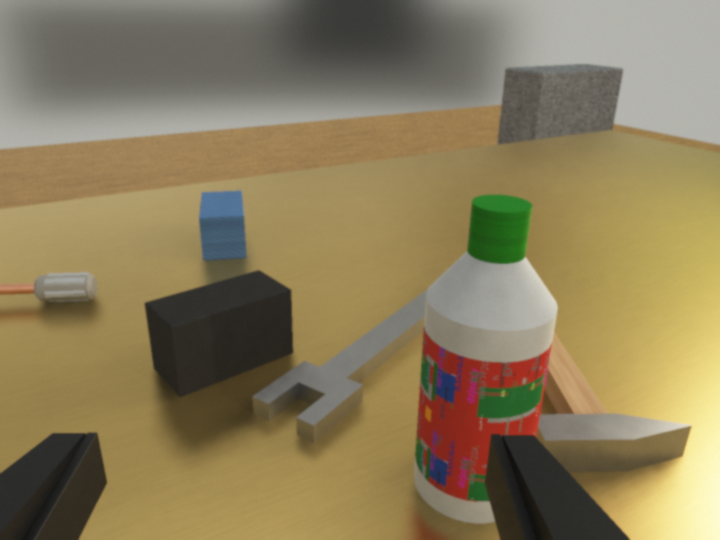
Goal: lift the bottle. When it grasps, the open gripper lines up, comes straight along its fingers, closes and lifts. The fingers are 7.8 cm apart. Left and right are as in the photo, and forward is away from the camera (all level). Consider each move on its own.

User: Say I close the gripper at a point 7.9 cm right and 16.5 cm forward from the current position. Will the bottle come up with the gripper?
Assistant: No

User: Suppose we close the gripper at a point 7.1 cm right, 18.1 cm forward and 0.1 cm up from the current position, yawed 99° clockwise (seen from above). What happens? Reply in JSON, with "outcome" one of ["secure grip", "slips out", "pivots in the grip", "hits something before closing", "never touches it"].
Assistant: {"outcome": "slips out"}

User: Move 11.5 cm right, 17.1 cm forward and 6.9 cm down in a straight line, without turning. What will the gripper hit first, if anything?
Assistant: The bottle
